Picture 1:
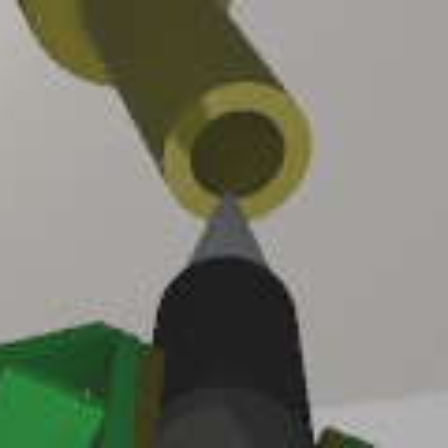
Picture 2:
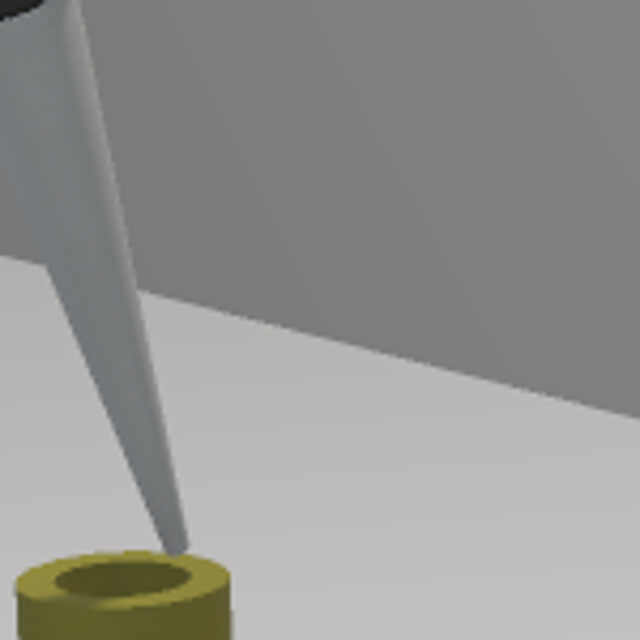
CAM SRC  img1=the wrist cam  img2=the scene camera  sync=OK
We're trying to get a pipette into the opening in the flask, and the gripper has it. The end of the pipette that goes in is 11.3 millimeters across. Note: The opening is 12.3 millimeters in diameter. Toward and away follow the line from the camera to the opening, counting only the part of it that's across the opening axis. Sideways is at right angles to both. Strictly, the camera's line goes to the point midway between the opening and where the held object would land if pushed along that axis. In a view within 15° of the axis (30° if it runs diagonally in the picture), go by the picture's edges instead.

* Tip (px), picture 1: x=228, y=201
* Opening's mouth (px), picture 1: x=238, y=155
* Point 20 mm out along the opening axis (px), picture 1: x=284, y=227
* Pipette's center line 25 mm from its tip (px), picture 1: x=227, y=248
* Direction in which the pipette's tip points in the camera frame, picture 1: [0.00, -0.30, 0.96]
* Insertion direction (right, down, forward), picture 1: [-0.26, -0.52, 0.81]
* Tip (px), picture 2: x=177, y=549
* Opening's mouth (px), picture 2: x=122, y=578
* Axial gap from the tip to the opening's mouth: 2.9 mm
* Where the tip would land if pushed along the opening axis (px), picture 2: x=178, y=580
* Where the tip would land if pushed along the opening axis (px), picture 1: x=222, y=191

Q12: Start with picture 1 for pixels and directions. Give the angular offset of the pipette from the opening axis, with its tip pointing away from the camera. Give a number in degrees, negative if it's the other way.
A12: 21

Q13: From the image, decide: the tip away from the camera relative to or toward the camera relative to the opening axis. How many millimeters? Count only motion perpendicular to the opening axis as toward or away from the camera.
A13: Away, 3.2 mm

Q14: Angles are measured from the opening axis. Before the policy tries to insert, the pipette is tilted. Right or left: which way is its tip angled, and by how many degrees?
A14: Right, 6 degrees

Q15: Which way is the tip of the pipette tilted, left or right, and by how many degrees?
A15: Right, 6 degrees
